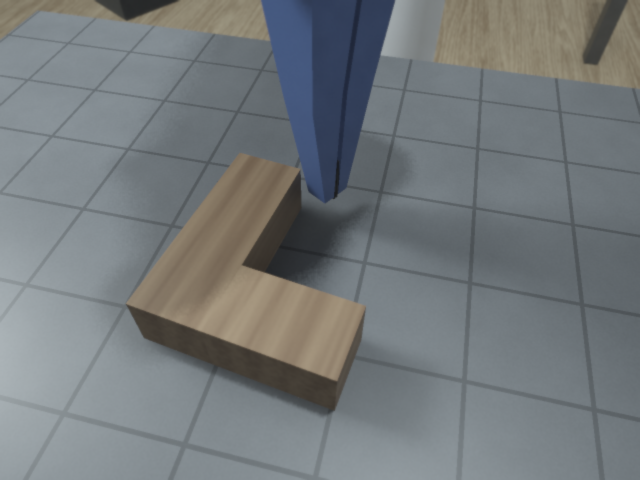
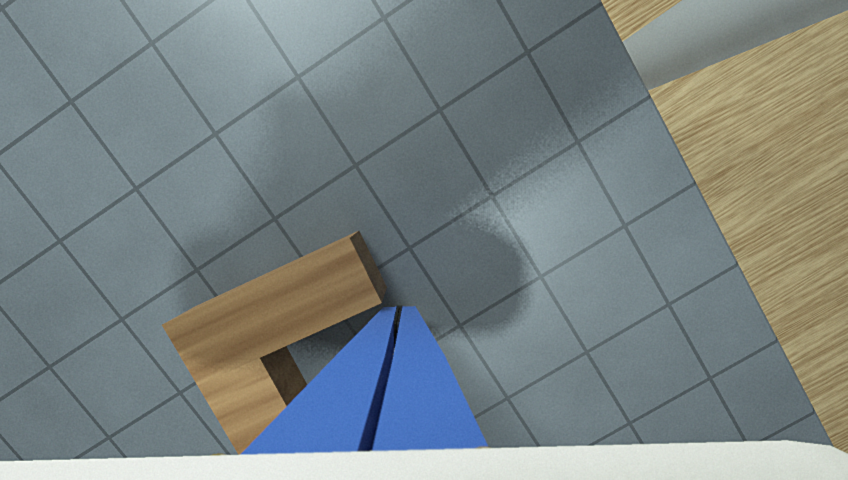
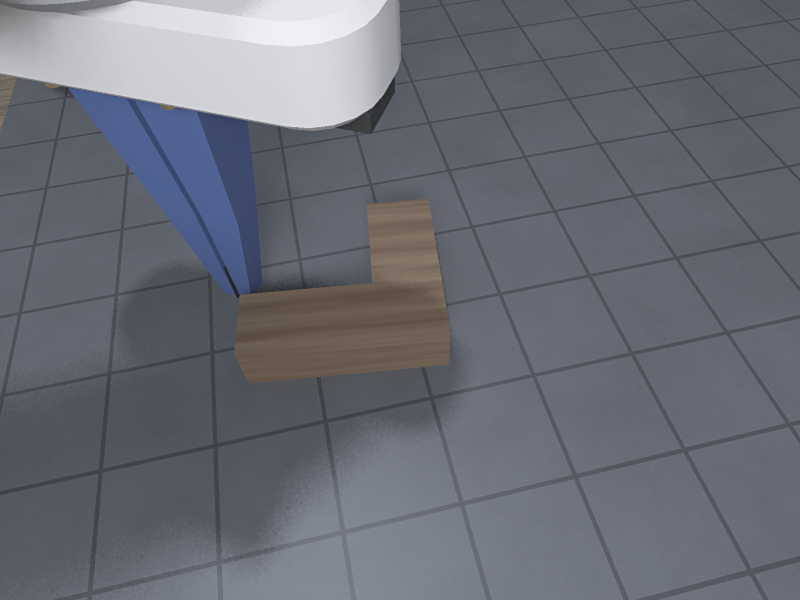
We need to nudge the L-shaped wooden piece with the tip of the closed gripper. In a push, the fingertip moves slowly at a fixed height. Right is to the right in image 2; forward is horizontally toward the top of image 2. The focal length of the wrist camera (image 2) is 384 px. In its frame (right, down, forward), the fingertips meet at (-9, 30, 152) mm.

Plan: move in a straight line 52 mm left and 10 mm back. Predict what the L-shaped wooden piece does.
It slides, and turns counterclockwise by about 10° (seen from above).

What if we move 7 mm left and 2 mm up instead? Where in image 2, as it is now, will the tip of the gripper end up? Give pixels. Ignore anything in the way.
(381, 318)

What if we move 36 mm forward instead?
(399, 226)
